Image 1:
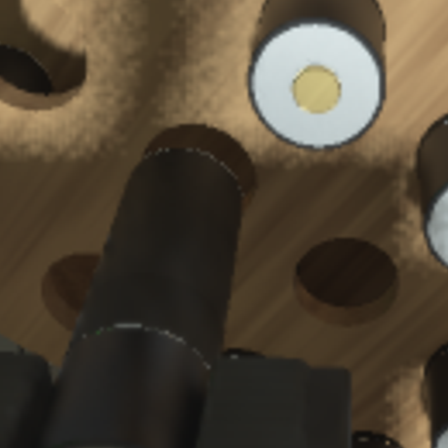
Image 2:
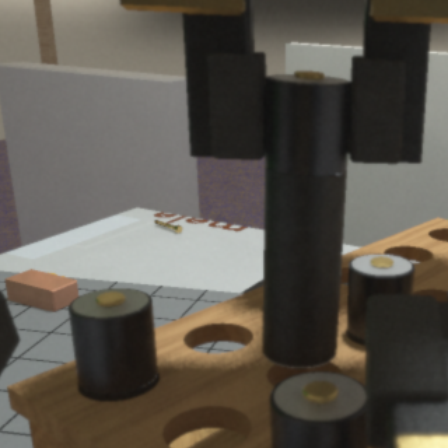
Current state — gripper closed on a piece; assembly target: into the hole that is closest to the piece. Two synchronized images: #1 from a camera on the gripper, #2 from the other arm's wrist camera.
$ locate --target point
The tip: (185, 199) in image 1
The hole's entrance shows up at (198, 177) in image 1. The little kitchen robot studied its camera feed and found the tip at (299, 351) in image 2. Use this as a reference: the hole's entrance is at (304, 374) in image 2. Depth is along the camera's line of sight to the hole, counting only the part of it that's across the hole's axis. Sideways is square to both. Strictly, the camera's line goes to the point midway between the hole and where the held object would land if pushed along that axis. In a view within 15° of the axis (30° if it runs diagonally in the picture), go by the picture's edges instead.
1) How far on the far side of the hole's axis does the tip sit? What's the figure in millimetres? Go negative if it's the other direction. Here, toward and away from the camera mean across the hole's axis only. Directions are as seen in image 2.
-0.5
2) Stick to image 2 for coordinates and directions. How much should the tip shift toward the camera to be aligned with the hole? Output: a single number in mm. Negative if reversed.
-0.5
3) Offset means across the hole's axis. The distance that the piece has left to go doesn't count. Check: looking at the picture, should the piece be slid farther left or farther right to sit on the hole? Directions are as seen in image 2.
Farther right
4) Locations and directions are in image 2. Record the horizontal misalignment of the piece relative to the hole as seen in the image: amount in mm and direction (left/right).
1.3 mm left
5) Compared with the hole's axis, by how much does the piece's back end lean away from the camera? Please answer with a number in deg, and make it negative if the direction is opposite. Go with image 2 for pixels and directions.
0
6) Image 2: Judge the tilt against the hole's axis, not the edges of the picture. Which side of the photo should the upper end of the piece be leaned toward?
The left.
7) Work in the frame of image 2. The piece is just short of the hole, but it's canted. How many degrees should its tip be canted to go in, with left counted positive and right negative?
-2°
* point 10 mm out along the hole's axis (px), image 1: (189, 207)
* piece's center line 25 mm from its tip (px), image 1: (162, 288)
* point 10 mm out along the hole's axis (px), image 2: (305, 338)
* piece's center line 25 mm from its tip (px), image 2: (303, 256)
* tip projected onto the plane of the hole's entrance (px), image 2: (299, 375)
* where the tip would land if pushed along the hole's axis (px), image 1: (191, 180)
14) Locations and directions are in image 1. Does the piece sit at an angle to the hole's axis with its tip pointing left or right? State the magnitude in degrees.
2 degrees left
